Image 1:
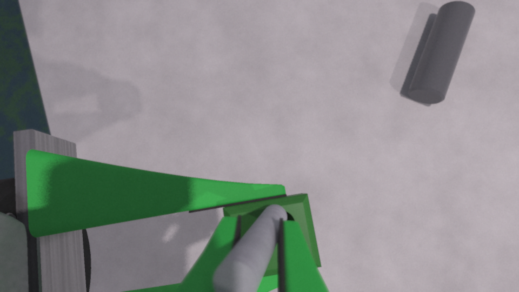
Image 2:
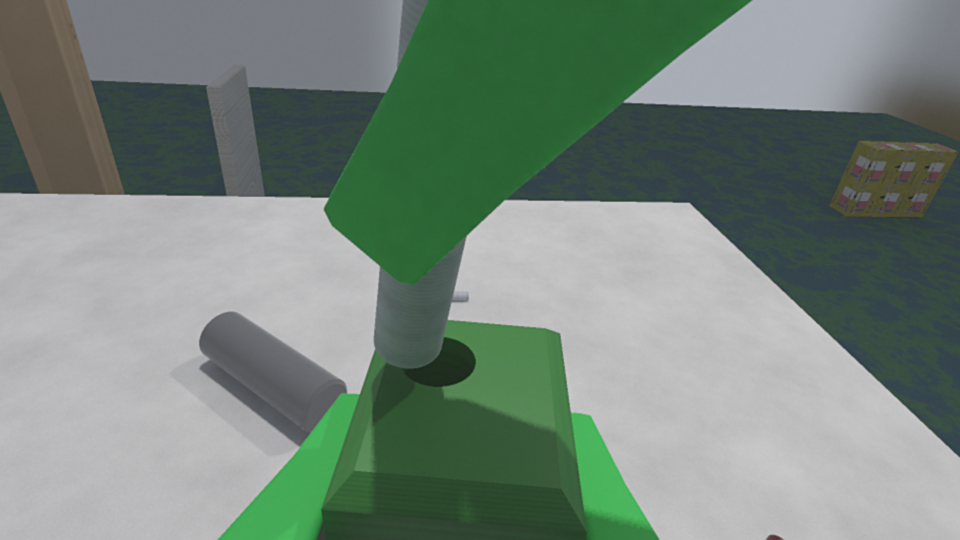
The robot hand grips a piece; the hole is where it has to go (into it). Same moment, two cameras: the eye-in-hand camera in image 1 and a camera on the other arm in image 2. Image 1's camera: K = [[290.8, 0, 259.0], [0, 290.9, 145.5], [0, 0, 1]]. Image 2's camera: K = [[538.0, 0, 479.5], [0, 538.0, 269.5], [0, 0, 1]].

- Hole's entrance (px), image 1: (281, 224)
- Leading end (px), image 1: (275, 216)
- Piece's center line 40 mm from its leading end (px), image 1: (235, 282)
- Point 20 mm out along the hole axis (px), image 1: (286, 234)
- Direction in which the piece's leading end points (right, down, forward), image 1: [0.20, -0.01, 0.98]
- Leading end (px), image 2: (408, 340)
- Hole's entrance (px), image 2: (438, 360)
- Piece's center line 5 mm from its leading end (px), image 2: (413, 307)
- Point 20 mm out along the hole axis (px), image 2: (445, 184)
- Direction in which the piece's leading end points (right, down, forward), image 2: [-0.19, 0.71, 0.68]
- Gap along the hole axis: 4 mm
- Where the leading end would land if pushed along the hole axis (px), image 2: (408, 368)
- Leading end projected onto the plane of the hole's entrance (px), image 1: (274, 215)
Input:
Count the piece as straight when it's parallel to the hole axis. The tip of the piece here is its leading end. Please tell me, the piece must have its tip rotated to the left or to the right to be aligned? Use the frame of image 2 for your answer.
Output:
To the right.
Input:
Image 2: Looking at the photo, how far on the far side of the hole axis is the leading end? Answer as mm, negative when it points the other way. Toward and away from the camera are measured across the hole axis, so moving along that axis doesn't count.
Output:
-1
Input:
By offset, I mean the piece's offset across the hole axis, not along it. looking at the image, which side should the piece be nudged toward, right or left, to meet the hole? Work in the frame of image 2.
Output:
right
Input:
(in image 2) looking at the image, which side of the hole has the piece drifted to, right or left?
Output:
left
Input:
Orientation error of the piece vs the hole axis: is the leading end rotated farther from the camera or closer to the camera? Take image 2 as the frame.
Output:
Farther
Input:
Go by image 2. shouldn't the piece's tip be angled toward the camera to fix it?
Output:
yes
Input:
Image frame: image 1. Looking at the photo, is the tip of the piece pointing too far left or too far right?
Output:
It's pointing too far right.
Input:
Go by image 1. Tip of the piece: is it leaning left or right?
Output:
Right.
